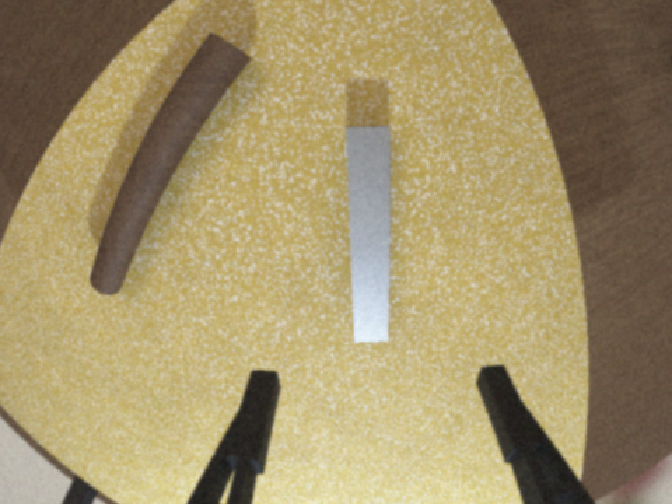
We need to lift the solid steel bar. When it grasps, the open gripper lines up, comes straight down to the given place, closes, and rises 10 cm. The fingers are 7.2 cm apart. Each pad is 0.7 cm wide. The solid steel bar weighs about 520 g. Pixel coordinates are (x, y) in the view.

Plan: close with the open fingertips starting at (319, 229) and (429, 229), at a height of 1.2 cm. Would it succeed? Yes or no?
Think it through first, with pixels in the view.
Way in: clear.
The fingers overlap it by 0.5 cm from their tips.
Width at the pads: 2.4 cm
Once gripped, the pads press on it head-on.
Weight: about 520 g
Center of mass: (369, 243), 1.1 cm horizontally from the middle of where it's gripped
The pads can hold that.
Answer: Yes
